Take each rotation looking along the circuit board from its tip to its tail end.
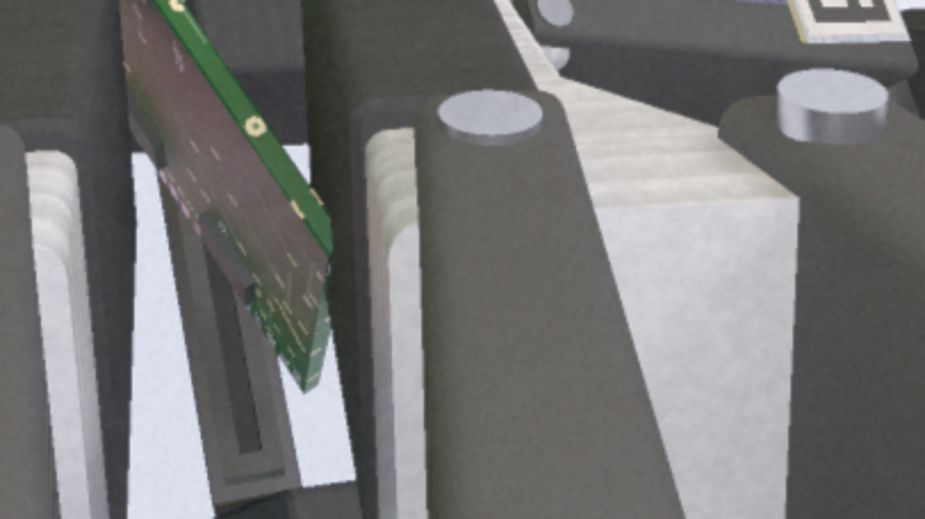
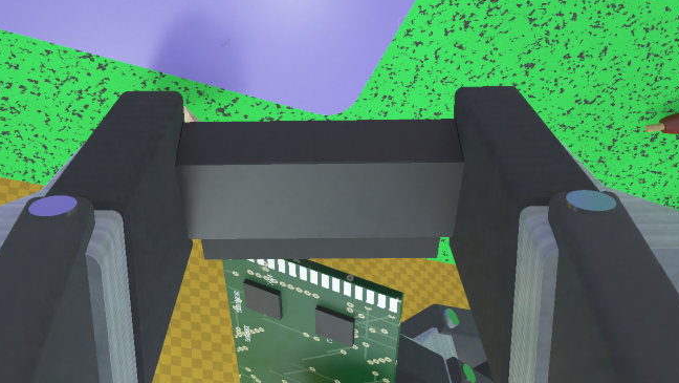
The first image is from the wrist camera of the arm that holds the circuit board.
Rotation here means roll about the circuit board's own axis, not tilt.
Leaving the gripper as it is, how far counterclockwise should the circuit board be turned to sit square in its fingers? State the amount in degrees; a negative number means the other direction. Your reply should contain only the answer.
+30
